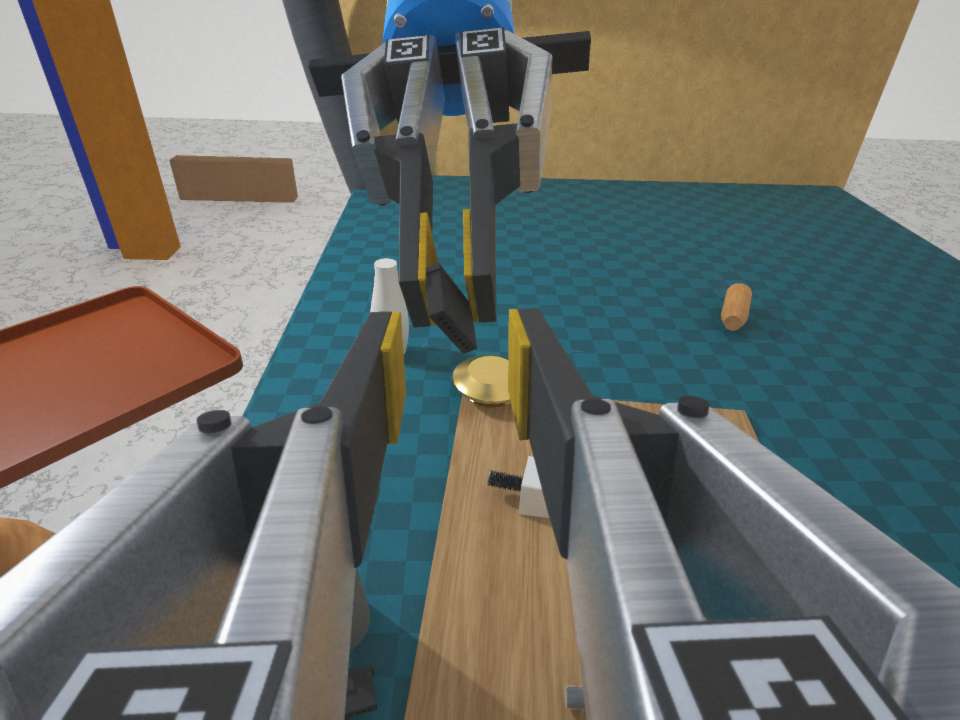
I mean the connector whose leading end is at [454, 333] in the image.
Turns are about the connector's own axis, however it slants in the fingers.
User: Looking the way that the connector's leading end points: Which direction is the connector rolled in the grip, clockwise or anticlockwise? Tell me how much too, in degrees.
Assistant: clockwise, 18°
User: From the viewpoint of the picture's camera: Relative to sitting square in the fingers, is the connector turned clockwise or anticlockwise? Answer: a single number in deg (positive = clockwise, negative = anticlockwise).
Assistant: -18
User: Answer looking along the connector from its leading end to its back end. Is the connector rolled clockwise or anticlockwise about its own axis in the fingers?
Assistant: anticlockwise
